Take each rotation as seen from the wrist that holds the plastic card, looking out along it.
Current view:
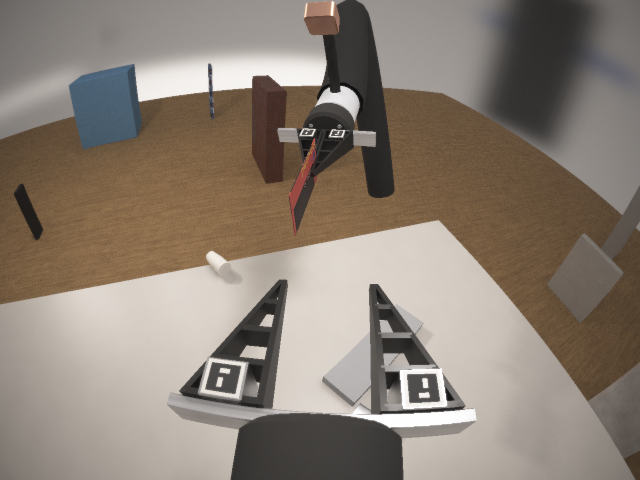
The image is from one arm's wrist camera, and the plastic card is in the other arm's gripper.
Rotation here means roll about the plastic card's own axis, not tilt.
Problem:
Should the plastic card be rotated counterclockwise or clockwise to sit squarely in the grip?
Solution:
clockwise
